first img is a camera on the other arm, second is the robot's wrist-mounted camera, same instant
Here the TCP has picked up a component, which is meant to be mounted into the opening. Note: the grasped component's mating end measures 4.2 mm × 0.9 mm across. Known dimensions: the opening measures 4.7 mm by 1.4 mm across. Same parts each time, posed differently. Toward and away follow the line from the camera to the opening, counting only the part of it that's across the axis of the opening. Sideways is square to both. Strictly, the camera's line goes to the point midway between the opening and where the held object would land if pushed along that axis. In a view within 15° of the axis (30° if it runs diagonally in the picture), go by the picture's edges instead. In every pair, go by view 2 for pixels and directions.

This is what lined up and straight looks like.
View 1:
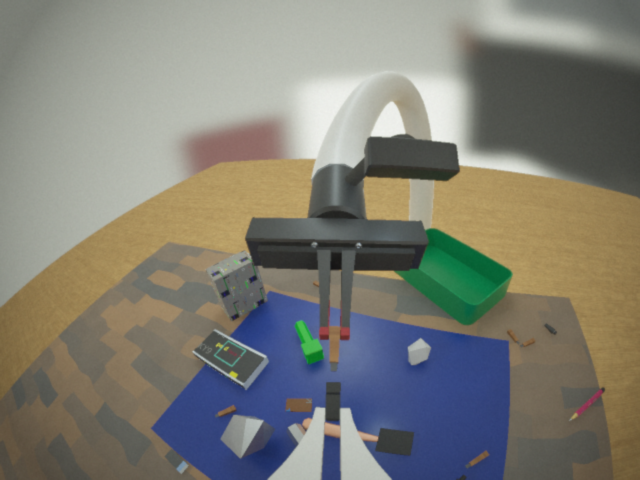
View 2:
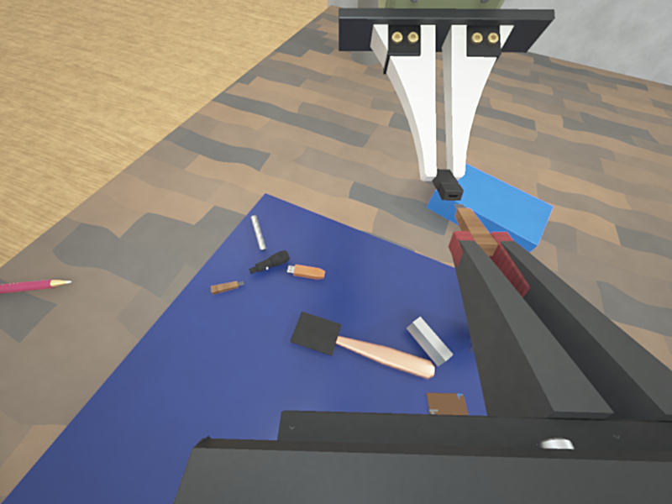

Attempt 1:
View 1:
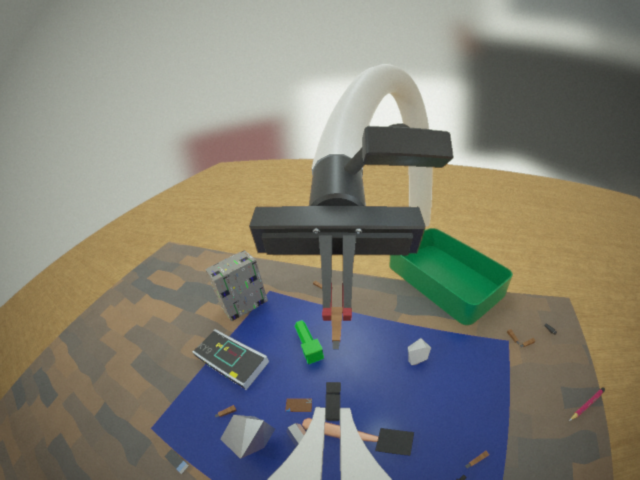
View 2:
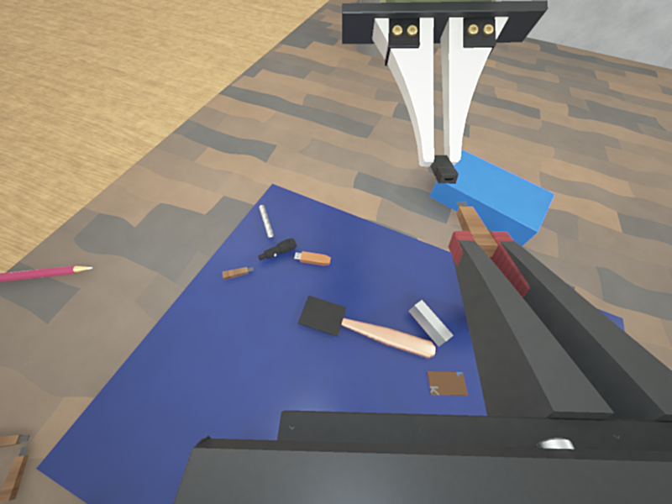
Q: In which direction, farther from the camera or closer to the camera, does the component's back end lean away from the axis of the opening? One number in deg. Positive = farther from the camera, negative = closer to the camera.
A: 1
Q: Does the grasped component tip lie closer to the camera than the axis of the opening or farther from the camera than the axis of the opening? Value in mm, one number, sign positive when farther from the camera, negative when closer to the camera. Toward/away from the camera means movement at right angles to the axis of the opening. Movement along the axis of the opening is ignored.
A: -1.1
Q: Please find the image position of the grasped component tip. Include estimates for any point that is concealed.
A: (460, 202)
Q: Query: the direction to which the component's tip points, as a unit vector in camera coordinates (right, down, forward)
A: [0.05, -0.68, 0.73]

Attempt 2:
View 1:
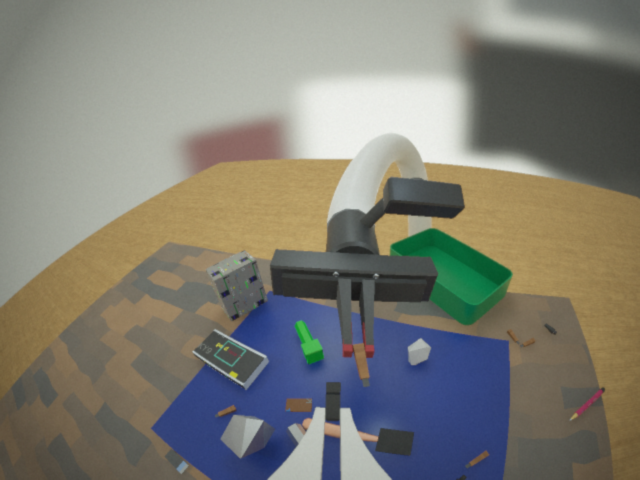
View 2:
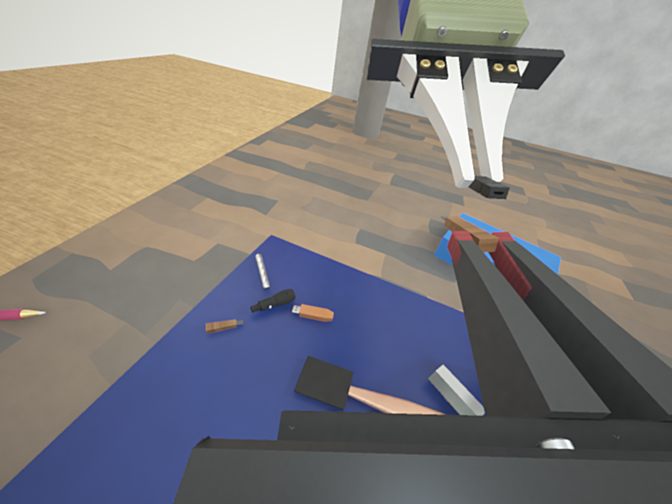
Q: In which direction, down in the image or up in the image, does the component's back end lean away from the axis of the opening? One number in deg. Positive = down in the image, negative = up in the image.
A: 0
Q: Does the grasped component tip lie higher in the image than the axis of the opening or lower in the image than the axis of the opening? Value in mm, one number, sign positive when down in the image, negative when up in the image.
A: 10.6
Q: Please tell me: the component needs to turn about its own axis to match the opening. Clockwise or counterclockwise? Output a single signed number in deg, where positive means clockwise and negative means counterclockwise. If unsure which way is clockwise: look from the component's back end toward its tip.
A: 2
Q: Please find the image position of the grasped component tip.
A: (444, 216)
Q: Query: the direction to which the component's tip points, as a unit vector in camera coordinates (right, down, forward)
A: [-0.16, -0.44, 0.89]

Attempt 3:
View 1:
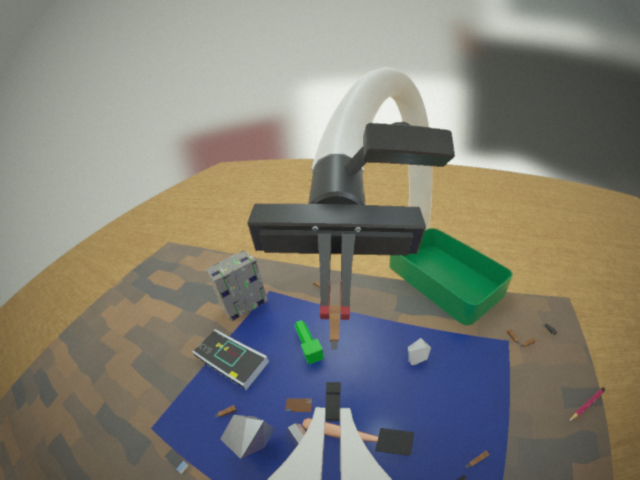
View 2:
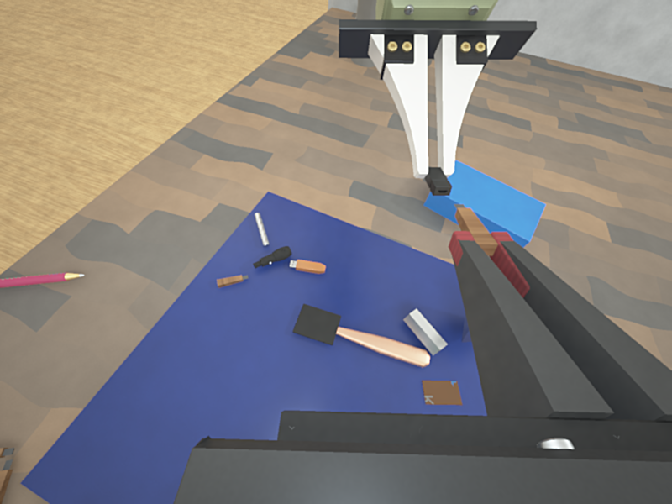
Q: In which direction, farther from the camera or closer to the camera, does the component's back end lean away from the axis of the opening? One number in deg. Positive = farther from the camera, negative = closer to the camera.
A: 0
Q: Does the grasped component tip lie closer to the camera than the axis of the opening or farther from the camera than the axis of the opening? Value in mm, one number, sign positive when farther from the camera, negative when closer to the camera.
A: -3.9
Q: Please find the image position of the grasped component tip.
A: (458, 204)
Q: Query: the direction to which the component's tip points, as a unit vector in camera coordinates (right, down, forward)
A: [0.02, -0.65, 0.76]

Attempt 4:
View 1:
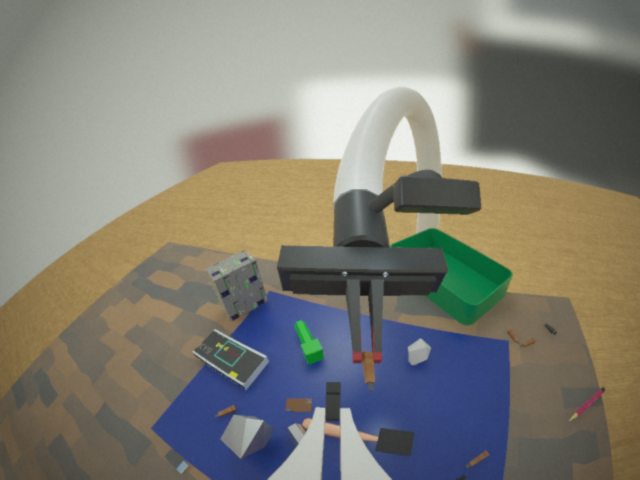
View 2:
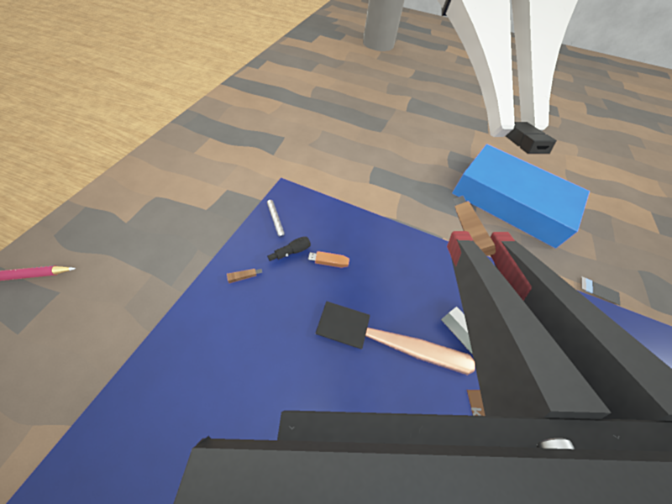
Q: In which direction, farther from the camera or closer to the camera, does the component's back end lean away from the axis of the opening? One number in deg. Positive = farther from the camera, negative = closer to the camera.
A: 8
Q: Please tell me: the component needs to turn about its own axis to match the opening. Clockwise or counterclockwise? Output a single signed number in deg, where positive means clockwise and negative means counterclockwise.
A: 28
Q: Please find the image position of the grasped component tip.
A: (458, 197)
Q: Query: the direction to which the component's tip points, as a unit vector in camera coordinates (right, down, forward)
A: [-0.03, -0.76, 0.65]

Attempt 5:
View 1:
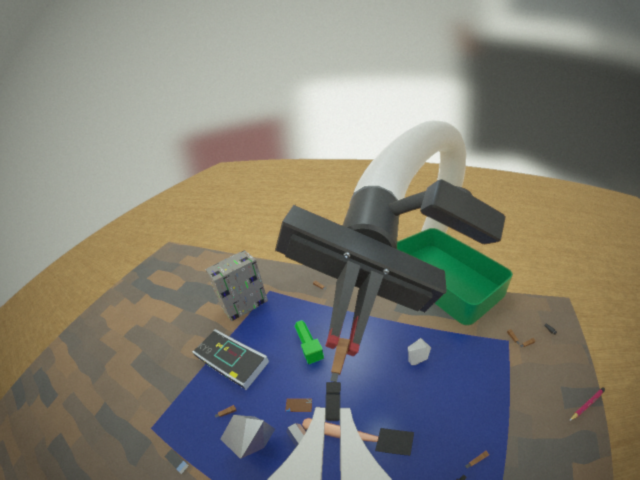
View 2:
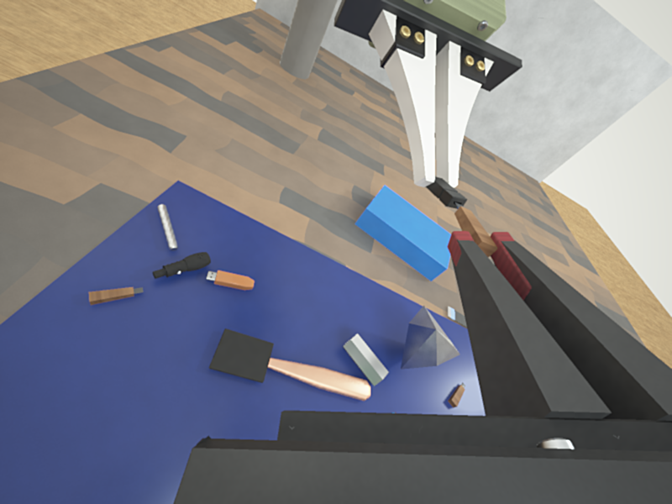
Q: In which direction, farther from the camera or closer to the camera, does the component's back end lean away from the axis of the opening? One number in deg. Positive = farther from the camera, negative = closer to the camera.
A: -9
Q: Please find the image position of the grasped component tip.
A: (458, 204)
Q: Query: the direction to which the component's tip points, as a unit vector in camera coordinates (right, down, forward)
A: [0.02, -0.65, 0.76]
